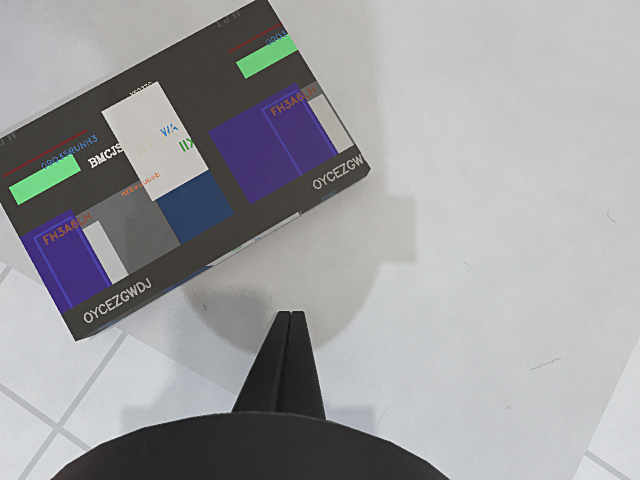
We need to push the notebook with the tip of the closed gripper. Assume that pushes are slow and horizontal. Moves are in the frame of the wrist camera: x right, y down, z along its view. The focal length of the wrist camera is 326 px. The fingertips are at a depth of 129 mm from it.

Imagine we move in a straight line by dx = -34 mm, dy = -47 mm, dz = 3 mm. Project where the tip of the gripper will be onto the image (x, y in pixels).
(208, 202)

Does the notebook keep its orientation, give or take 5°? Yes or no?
Yes

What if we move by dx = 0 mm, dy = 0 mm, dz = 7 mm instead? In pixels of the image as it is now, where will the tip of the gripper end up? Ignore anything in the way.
(292, 315)
